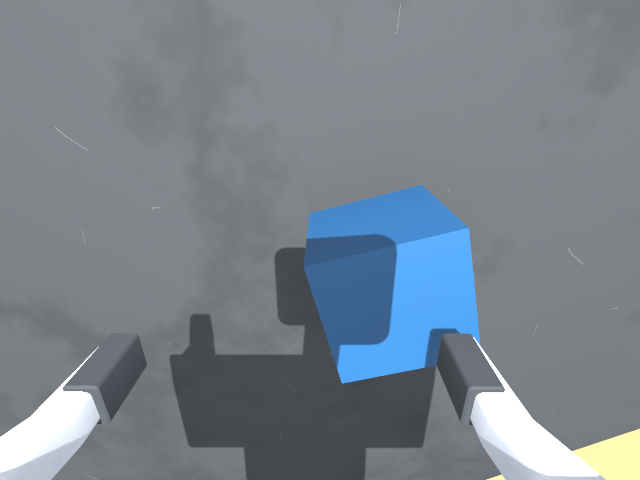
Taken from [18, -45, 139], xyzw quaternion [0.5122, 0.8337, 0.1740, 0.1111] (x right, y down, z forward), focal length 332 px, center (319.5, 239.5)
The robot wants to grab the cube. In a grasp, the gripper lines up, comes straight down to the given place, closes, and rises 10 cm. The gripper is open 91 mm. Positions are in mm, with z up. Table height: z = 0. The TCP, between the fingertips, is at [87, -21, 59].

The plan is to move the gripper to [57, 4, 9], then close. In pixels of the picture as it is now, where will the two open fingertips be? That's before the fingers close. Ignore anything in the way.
[276, 239] and [489, 239]

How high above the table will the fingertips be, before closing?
9 mm

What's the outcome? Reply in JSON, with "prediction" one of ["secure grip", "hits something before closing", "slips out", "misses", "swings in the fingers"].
{"prediction": "secure grip"}
